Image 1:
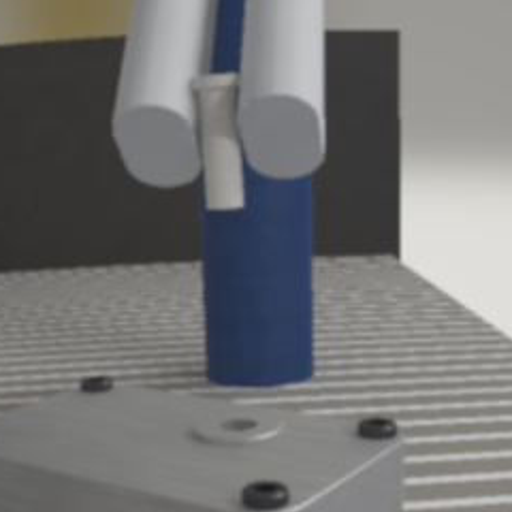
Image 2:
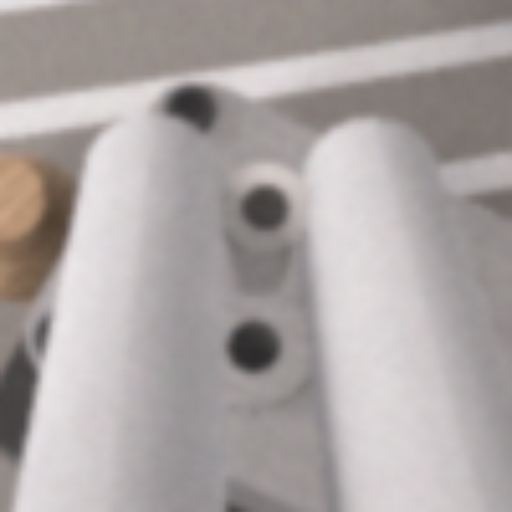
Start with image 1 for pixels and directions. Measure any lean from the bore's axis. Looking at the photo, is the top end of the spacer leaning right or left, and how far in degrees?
Left, 2.3°
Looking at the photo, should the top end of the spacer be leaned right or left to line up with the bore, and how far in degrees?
Right, 2.3°
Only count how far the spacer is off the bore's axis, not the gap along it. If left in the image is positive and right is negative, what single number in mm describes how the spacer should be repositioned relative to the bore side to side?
-1 mm
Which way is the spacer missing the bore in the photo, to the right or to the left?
It's missing it to the left.
